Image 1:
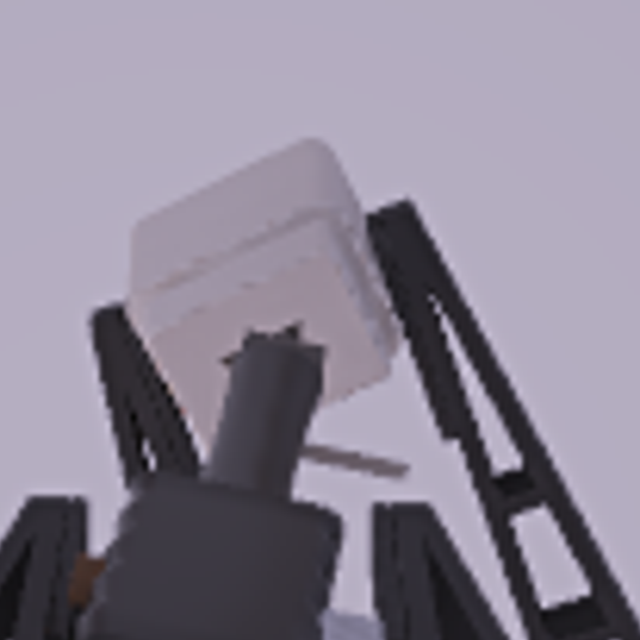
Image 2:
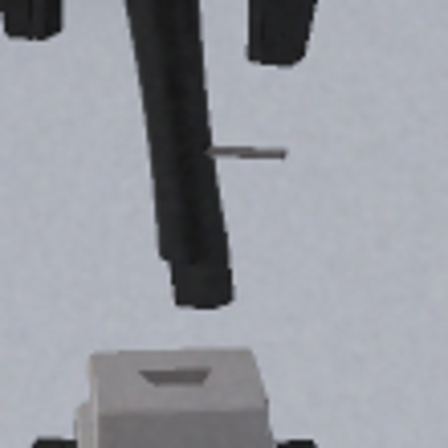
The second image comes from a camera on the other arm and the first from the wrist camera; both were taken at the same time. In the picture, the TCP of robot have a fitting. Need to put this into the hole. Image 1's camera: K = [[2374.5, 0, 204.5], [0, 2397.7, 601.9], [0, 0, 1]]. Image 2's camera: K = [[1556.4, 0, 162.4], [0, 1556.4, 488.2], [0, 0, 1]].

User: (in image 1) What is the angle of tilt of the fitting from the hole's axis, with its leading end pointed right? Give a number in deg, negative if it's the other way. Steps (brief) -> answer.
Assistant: Leading end at x=284, y=351
30 mm back along its center line: x=237, y=518
If it were straight, that would be at x=301, y=523
The difference has a component of 63.3 px left
At about 13.64 px/mm, that's 63.3 / 13.64 = 4.6 mm
Its back end leans asin(4.6 / 30) = 9° that way, so its leading end points right
=> +9
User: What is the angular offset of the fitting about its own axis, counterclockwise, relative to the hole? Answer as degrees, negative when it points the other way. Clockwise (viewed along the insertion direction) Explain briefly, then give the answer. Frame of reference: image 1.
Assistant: Across its leading end, its midline runs from x=245, y=343 to x=324, y=360
Matched to the hole, that would run from x=248, y=366 to x=321, y=336
So it's rolled about 36° clockwise
=> -36
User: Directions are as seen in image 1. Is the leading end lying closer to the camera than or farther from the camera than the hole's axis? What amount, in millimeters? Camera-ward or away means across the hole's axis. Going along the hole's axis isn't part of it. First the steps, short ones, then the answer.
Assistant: Image 1: leading end at x=284, y=351, hole at x=268, y=356
Image 2: leading end at x=200, y=303, hole at x=176, y=377
Let g be the gap along the axis, d the offset away from image 1's camera, and s the offset to the right in image 1
s ≈ 1.4 mm
In image 1 it looks -0.3 mm out along the axis: 0.42 g + 0.91 d - 0.01 s = -0.3
In image 2 it looks 7.9 mm out along the axis: 0.88 g - 0.46 d - 0.12 s = 7.9
Solving: g = 7.3 mm, d = -3.7 mm
=> Closer, 3.7 mm
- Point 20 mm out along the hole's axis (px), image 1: x=276, y=461
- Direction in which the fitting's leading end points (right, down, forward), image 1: [0.15, -0.49, 0.86]
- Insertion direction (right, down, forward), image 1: [-0.01, -0.50, 0.86]
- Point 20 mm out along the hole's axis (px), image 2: x=180, y=201
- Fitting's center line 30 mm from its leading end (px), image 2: x=164, y=18
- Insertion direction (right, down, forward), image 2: [-0.01, 0.84, 0.54]
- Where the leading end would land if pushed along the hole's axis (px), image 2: x=198, y=364
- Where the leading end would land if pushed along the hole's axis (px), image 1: x=281, y=316
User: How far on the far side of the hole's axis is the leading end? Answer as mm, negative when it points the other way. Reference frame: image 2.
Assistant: +3.2
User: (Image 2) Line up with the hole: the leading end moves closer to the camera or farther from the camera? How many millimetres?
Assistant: Closer, 3.2 mm
